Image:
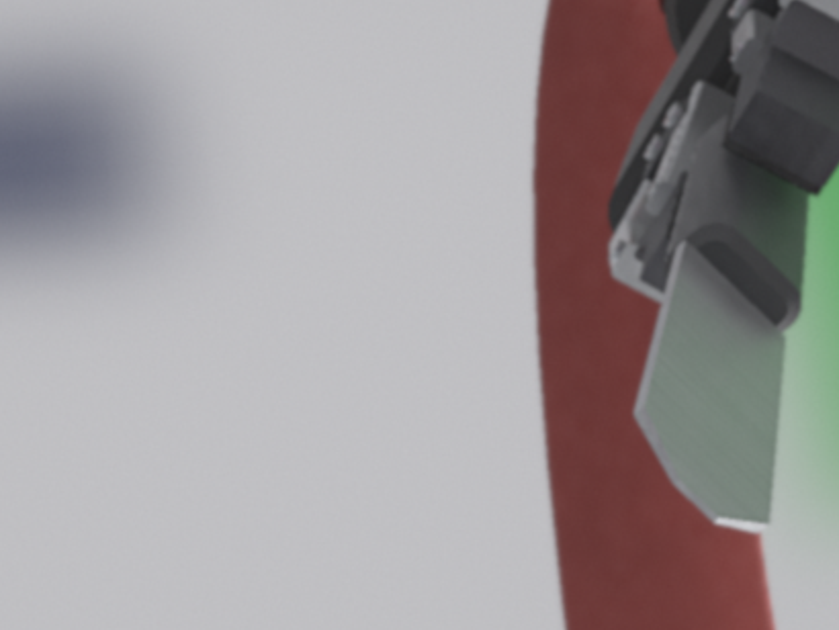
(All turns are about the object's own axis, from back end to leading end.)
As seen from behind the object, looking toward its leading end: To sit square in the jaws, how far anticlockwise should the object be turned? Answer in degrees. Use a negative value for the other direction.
-16
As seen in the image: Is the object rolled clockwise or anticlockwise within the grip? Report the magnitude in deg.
Clockwise, 16°
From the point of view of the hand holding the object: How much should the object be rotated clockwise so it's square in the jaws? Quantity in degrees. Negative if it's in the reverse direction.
16
